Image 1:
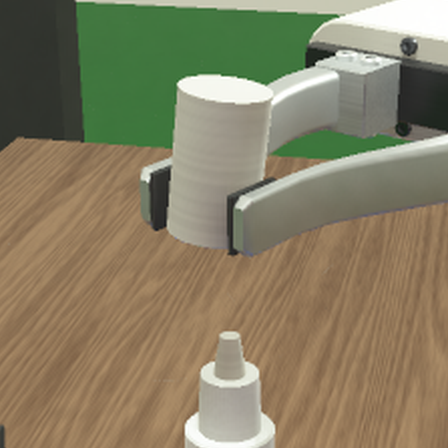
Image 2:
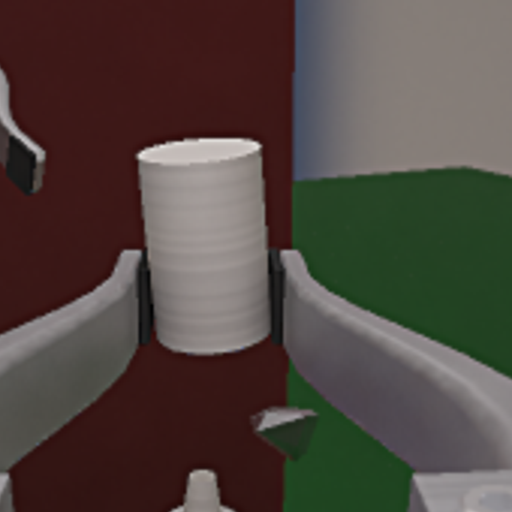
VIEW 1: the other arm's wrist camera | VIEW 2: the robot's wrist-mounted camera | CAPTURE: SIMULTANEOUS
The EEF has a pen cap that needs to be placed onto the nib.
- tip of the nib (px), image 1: [229, 335]
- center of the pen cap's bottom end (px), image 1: [211, 231]
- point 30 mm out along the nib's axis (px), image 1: [230, 211]
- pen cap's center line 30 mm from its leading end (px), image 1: [225, 94]
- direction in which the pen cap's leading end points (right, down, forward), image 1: [-0.11, 0.86, 0.51]
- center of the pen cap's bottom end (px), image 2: [214, 330]
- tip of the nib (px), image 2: [202, 476]
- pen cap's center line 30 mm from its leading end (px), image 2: [199, 157]
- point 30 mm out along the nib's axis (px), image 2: [201, 315]
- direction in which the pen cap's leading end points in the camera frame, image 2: [0.08, 0.95, 0.29]
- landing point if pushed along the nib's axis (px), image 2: [214, 466]
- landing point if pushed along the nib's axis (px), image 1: [212, 338]

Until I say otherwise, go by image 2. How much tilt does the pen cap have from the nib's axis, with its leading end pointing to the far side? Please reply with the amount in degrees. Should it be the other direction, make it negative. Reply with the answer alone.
+3

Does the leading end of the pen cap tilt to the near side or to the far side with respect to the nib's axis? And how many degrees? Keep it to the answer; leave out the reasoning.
far side, 3°

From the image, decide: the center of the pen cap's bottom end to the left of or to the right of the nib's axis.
right

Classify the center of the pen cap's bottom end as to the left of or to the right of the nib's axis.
right

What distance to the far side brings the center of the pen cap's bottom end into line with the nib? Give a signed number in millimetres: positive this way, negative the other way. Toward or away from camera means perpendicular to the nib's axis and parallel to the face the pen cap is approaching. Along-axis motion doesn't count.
-3.8

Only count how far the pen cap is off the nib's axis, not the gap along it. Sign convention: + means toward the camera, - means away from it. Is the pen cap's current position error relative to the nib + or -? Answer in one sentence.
The error is -.

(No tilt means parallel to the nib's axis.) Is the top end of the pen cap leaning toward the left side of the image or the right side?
Left side

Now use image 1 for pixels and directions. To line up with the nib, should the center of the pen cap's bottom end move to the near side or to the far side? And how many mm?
far side, 1.5 mm
